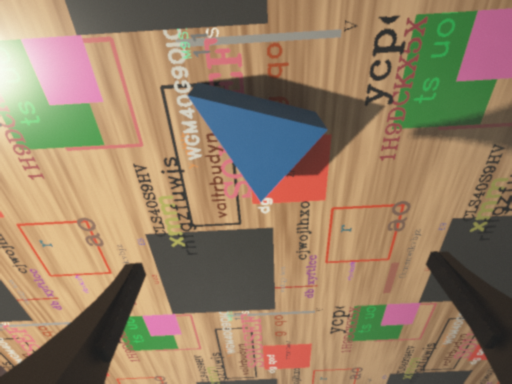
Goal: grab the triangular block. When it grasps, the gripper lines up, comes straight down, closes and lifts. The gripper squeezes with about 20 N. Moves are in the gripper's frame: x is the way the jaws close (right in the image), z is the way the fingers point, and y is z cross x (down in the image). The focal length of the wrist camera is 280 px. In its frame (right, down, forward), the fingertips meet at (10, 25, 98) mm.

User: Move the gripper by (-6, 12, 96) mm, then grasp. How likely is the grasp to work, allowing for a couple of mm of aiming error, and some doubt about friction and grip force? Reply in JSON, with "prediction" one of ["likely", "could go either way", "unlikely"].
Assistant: {"prediction": "could go either way"}

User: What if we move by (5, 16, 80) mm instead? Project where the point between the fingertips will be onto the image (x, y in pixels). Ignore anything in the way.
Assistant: (279, 184)

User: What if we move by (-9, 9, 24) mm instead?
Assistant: (259, 237)

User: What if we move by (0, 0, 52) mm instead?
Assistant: (274, 186)

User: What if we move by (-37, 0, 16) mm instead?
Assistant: (189, 236)

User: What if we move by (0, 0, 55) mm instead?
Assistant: (274, 183)

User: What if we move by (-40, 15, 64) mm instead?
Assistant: (204, 200)

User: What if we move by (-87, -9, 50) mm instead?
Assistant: (94, 179)

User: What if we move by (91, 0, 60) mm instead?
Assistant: (444, 171)
